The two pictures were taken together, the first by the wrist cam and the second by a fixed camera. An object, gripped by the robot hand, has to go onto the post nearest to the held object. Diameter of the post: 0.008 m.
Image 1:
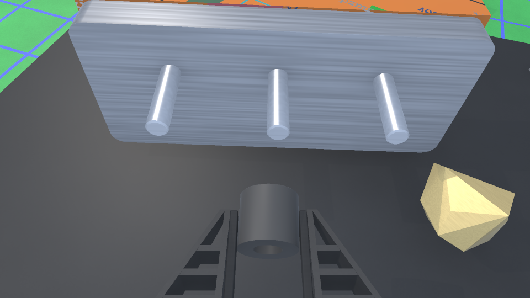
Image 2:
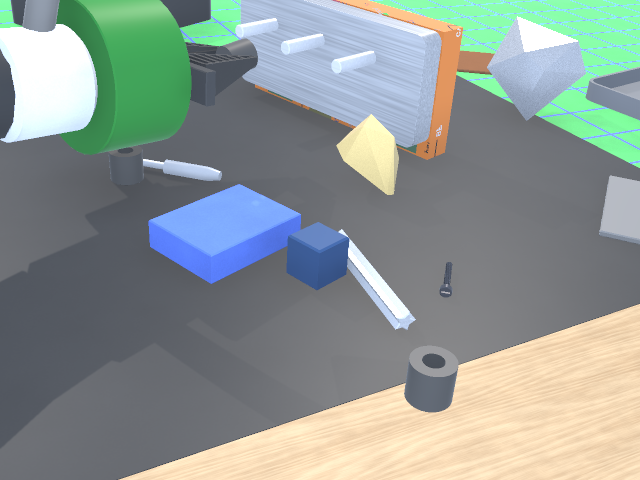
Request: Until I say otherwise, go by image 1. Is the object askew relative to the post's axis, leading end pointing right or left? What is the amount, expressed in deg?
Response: 1° right
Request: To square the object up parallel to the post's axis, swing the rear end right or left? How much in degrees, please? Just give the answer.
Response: 1° right
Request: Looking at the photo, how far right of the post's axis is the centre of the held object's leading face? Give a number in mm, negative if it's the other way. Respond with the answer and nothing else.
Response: -3
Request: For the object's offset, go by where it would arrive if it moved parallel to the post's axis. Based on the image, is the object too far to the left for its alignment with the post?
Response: Yes
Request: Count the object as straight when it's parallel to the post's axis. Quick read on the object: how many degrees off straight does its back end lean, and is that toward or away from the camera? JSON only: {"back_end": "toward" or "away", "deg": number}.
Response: {"back_end": "away", "deg": 6}
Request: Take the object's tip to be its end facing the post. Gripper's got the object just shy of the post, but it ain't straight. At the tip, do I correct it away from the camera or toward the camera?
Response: Away
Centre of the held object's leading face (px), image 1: (269, 196)
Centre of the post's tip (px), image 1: (278, 133)
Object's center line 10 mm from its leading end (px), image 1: (268, 227)
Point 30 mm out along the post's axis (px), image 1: (278, 209)
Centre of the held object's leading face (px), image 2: (248, 53)
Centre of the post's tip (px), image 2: (284, 48)
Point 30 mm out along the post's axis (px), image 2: (246, 56)
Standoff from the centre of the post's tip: 26 mm
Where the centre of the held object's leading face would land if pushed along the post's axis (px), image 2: (281, 46)
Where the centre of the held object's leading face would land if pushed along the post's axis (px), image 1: (270, 132)
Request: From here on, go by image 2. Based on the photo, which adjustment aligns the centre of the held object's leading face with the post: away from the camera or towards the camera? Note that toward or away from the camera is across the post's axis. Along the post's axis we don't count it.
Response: Towards
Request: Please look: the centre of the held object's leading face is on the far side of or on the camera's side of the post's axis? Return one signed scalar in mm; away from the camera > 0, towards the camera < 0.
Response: +2
